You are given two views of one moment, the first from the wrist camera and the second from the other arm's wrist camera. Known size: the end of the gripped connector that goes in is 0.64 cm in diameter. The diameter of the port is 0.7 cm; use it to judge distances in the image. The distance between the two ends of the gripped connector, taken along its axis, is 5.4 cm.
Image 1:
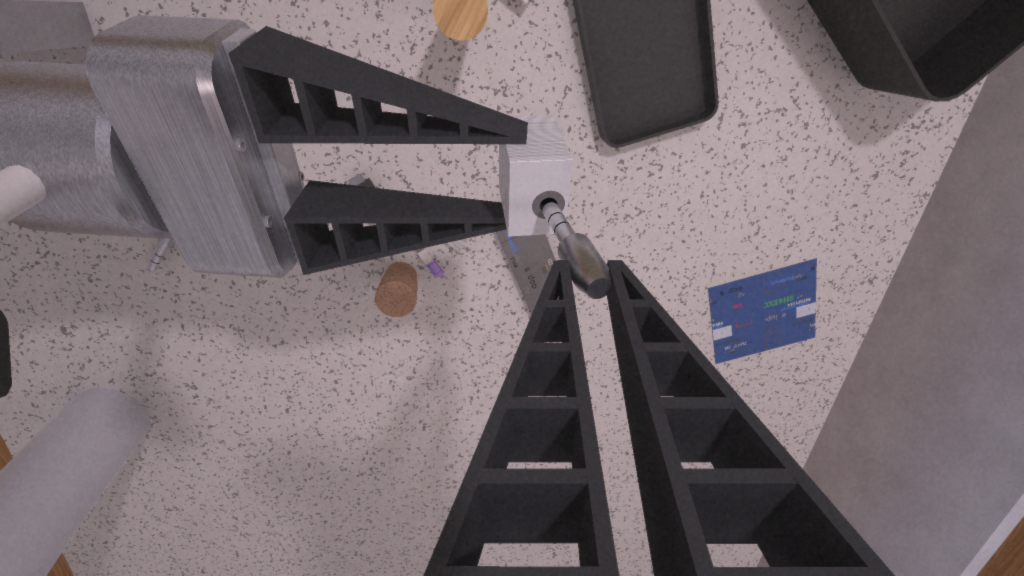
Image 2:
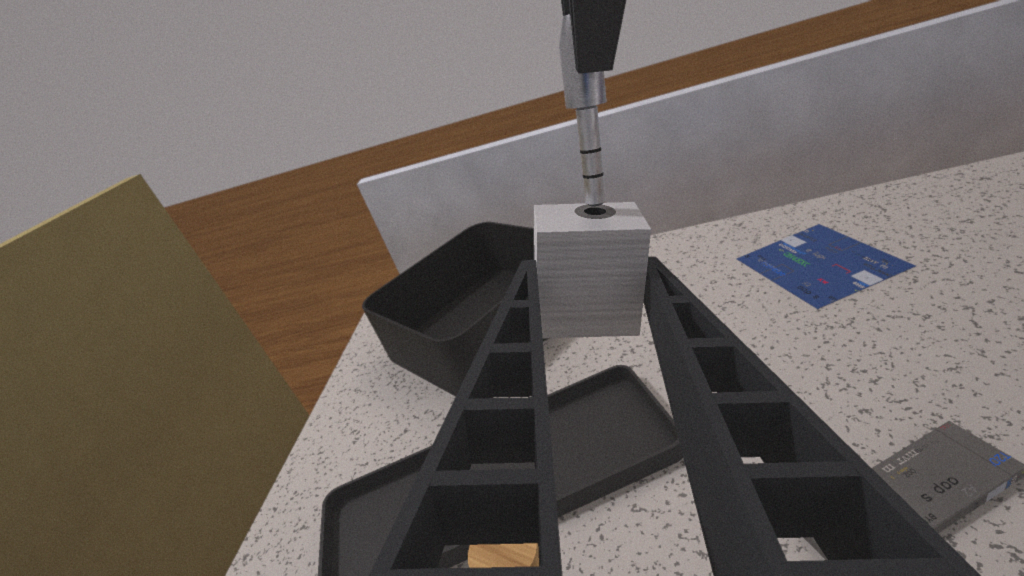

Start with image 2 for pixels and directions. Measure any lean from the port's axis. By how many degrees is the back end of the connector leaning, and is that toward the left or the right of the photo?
8°, toward the left.
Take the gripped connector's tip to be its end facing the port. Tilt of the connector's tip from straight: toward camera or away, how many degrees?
Toward, 4°
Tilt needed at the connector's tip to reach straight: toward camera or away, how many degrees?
Away, 4°
